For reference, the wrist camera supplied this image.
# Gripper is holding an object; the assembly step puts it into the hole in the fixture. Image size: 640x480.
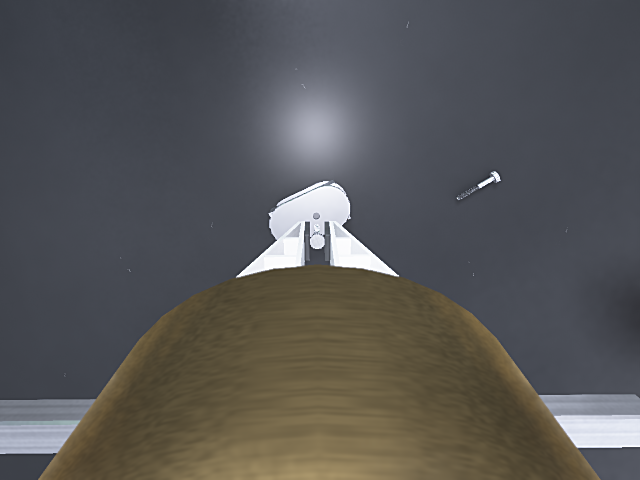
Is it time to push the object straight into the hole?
Yes. It's lined up and straight, so push it straight in.
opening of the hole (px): [316, 216]
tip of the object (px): [316, 226]
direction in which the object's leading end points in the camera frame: [-0.02, -0.30, 0.95]
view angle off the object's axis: 15°
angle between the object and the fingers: 5°
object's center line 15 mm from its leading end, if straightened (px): [316, 234]
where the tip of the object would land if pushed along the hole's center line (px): [316, 216]
